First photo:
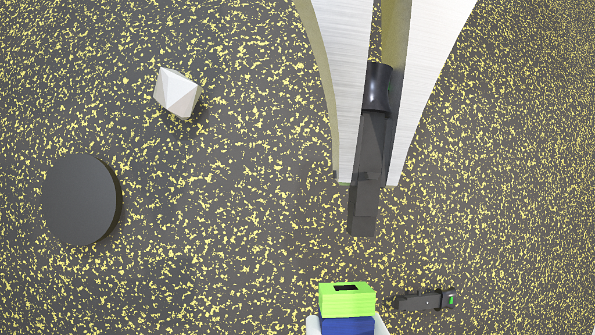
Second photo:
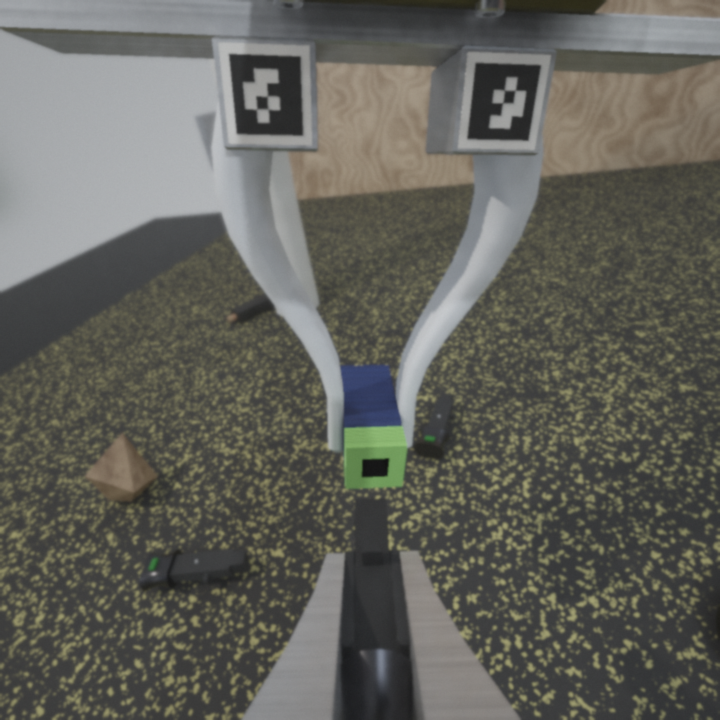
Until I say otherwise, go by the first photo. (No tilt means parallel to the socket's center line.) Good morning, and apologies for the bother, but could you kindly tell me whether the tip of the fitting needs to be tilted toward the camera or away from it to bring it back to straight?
Toward
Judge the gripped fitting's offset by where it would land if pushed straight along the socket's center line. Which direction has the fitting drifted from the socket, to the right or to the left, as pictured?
It has drifted to the right.
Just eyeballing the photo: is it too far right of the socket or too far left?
It's too far right.
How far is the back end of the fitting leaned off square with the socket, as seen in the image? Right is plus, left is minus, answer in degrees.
6°
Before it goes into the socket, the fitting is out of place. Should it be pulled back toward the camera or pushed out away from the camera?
Pushed out
